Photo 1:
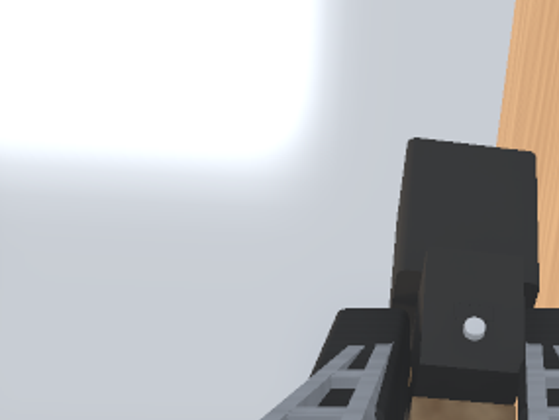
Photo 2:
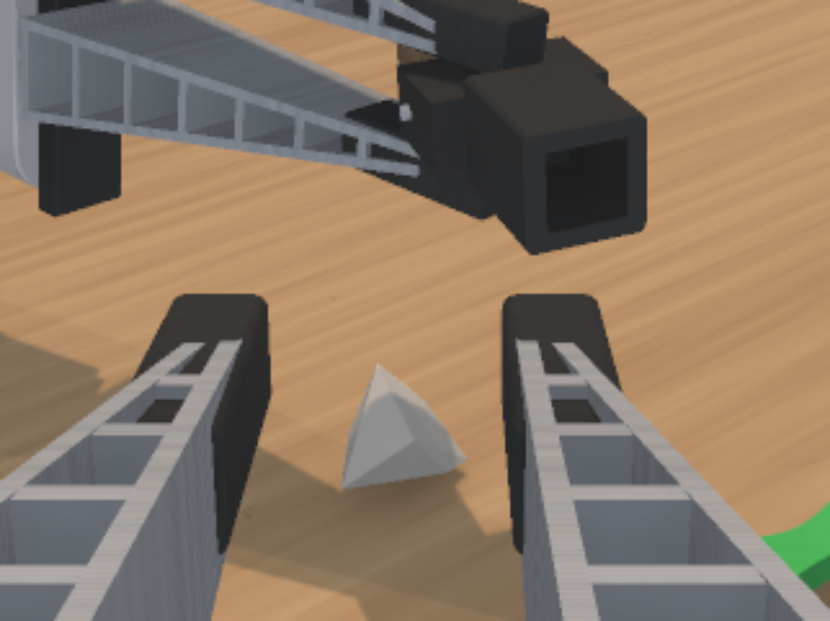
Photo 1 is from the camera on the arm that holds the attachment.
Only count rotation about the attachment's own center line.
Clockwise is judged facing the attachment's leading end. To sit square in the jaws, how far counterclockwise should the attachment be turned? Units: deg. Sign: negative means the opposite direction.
-10
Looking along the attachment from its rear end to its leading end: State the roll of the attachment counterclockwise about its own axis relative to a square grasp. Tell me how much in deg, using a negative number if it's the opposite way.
-10
